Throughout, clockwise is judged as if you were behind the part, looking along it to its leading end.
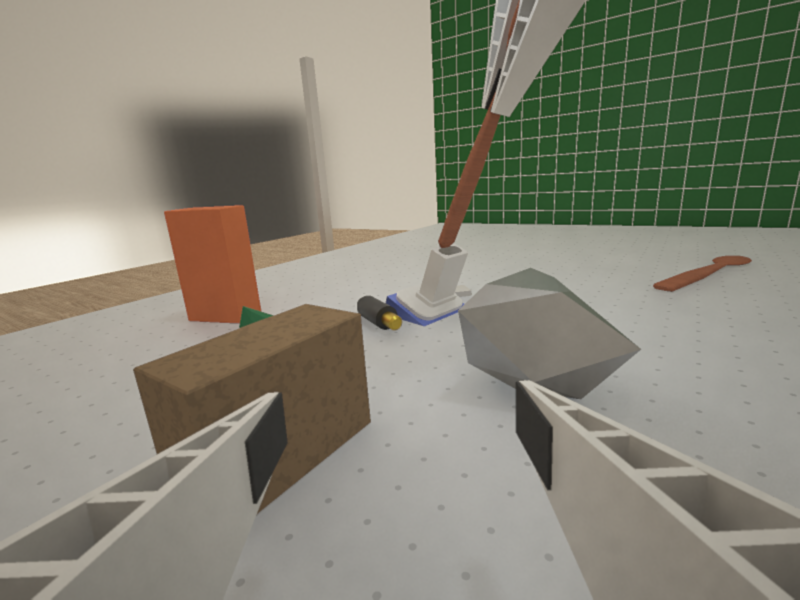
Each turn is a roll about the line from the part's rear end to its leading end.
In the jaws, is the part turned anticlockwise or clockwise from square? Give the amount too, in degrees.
Anticlockwise, 12.7°
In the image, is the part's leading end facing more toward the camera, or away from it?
Away
